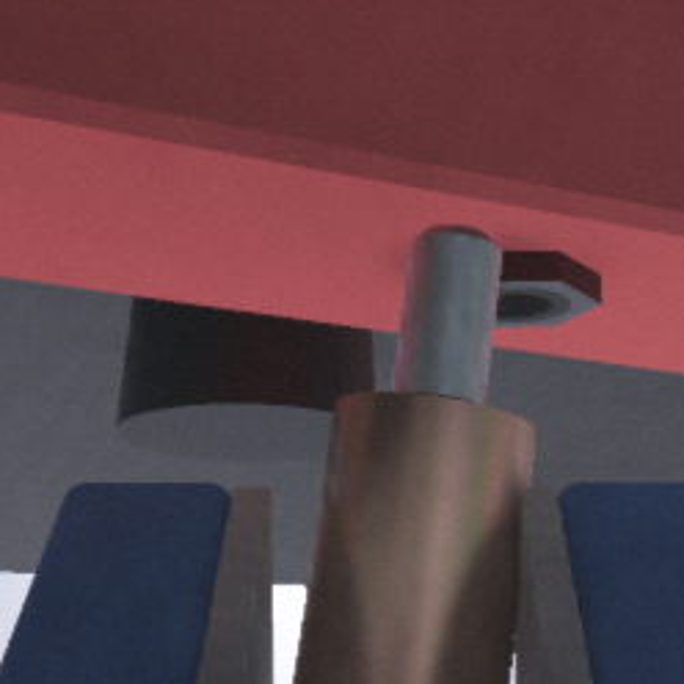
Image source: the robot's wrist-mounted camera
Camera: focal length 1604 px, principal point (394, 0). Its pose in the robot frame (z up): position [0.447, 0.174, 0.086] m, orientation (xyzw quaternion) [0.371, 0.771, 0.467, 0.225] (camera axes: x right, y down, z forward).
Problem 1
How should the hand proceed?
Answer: Swing the held connector's tail end 8° to the right, pivoting on its tip. Move the held connector 3 mm to the right and 20 mm further from the camera. Then slide it straight in.
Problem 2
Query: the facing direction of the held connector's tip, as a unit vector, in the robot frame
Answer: [-0.11, 0.09, -0.99]
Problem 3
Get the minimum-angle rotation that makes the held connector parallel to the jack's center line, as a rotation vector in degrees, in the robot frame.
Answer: [-5, -6, 0]
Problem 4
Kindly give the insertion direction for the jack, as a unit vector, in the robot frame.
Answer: [0.00, 0.00, -1.00]
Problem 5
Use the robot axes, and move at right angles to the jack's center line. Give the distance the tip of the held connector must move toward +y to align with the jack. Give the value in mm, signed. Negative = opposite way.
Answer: 16
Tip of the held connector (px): (458, 234)
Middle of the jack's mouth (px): (512, 305)
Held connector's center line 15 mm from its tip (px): (425, 489)
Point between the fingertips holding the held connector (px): (394, 645)
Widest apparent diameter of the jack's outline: 82 px
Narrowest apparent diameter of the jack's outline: 24 px
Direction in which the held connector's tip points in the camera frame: [0.14, -0.89, 0.43]
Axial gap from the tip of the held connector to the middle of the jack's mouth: 2 mm
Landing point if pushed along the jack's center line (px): (457, 208)
